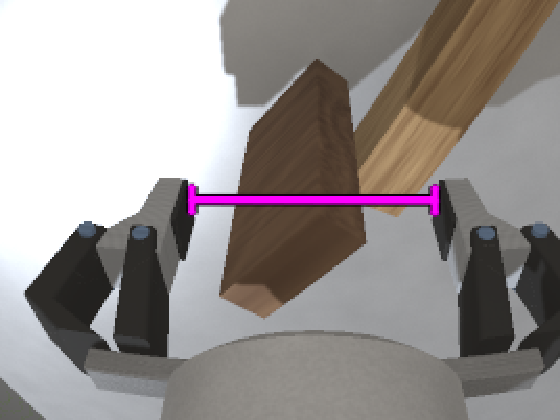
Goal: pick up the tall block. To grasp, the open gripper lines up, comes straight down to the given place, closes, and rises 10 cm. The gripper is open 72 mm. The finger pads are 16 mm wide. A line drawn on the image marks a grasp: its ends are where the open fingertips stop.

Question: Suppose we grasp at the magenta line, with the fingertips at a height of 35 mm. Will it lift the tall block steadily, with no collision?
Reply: Yes.
